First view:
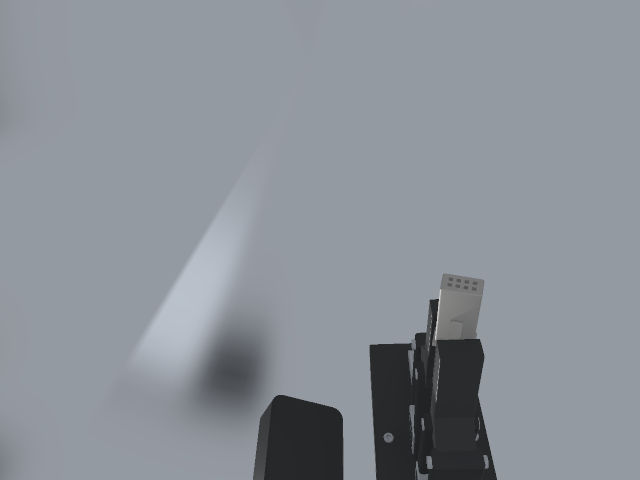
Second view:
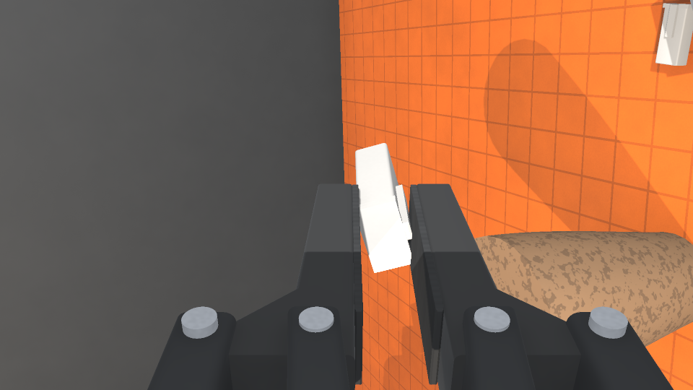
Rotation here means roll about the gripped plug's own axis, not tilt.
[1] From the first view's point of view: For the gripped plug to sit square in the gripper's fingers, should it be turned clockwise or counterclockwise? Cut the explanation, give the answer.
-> counterclockwise
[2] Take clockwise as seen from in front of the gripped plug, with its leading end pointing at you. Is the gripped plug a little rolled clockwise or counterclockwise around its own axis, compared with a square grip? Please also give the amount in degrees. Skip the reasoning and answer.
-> 16 degrees clockwise
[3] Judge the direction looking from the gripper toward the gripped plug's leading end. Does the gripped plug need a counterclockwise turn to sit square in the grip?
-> no
